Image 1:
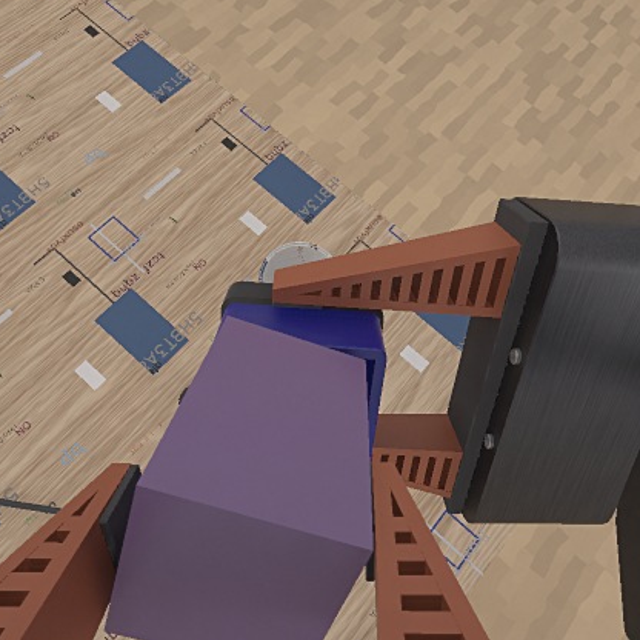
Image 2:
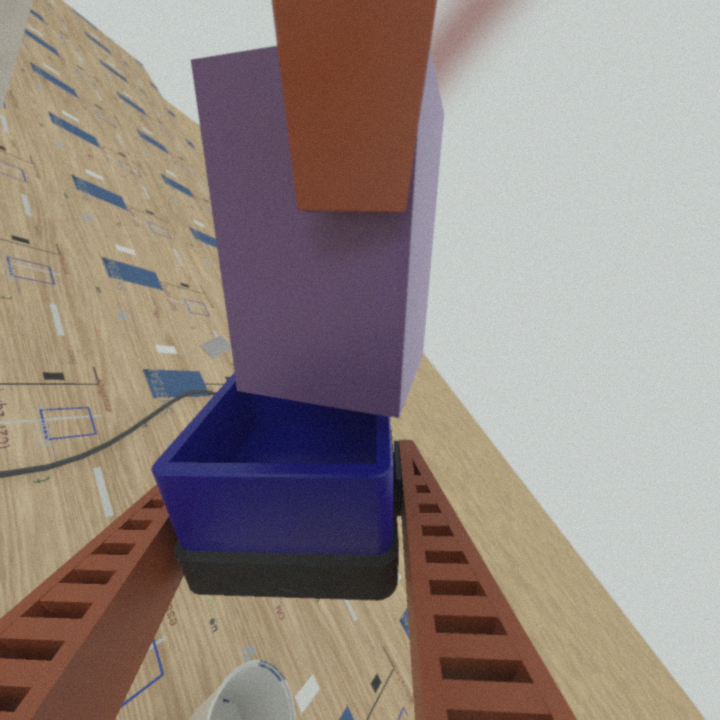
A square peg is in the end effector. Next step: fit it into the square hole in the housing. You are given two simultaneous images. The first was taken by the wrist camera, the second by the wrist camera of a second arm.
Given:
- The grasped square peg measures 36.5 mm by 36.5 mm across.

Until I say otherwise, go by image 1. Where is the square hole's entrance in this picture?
[296, 414]
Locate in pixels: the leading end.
[277, 395]
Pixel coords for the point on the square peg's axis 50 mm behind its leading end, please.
[238, 552]
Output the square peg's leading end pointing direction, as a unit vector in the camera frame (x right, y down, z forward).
[0.04, -0.45, 0.89]
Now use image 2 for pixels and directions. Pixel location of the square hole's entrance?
[294, 405]
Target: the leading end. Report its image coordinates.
[342, 370]
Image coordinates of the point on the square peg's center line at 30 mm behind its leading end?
[341, 246]
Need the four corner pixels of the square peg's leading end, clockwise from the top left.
[237, 390], [308, 341], [423, 354], [399, 418]
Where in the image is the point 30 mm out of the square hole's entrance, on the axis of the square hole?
[278, 287]
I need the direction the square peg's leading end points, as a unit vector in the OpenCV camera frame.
[-0.01, 0.93, 0.37]
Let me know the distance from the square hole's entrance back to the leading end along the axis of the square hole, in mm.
7 mm
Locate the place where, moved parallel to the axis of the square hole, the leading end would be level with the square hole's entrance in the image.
[344, 394]
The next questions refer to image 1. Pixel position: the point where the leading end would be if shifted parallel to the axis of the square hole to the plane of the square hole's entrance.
[279, 379]
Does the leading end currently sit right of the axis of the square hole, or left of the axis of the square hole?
Left
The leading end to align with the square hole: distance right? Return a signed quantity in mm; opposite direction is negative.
6
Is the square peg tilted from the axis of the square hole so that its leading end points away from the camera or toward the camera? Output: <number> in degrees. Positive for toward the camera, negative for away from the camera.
-2
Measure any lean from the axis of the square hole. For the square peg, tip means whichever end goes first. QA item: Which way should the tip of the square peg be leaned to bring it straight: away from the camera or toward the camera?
The tip should be leaned 2° toward the camera.
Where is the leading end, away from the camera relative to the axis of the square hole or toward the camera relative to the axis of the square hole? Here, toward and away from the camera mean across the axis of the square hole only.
Toward
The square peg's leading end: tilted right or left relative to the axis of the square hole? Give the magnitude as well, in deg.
Right, 3 degrees
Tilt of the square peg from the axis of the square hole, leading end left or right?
Right
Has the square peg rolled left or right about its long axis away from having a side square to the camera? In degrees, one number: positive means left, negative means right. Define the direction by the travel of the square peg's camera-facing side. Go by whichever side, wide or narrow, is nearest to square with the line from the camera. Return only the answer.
-5
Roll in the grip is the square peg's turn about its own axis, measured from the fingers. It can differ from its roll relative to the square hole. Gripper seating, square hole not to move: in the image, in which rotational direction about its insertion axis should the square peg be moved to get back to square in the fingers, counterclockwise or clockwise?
Counterclockwise
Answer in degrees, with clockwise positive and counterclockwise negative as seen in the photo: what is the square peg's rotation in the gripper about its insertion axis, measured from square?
+21°
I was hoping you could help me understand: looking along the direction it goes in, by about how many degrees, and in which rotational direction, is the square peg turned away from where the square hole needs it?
14° clockwise
